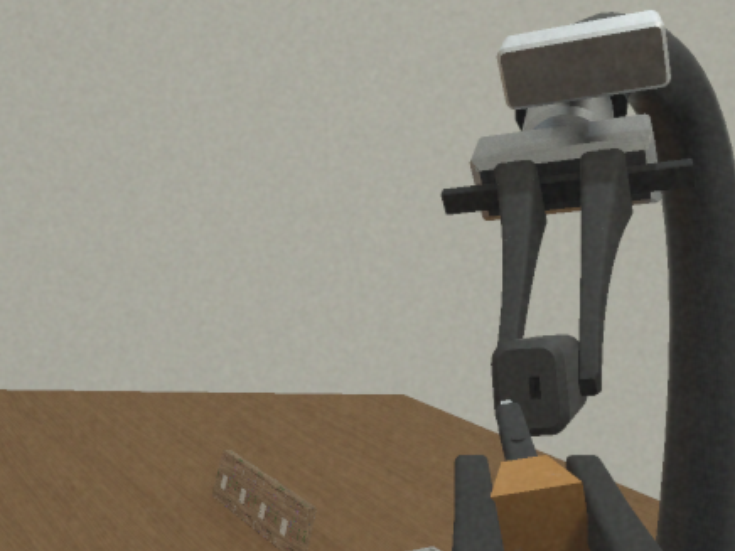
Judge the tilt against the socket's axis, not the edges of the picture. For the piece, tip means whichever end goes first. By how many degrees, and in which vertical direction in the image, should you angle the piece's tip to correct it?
12° down

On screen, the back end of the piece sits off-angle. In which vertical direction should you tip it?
Up

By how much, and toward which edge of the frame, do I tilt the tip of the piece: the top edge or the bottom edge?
12° toward the bottom edge

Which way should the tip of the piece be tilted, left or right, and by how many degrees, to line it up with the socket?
Right, 17 degrees

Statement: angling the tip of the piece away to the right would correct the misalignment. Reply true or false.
true

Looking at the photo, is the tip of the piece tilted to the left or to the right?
To the left.

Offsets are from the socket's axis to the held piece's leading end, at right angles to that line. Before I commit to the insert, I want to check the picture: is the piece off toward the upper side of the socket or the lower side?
It's off toward the lower side in the picture.

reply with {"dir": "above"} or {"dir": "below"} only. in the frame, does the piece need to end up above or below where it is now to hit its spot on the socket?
{"dir": "above"}

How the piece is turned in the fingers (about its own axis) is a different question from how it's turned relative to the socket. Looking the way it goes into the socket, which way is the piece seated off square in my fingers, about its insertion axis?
Counterclockwise

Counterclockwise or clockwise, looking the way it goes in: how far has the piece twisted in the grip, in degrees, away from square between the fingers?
counterclockwise, 9 degrees

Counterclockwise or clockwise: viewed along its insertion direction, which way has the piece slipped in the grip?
It has slipped counterclockwise in the grip.

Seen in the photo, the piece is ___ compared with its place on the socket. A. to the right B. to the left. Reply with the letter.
B

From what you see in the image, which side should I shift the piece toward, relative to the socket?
The right

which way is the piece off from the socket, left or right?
left
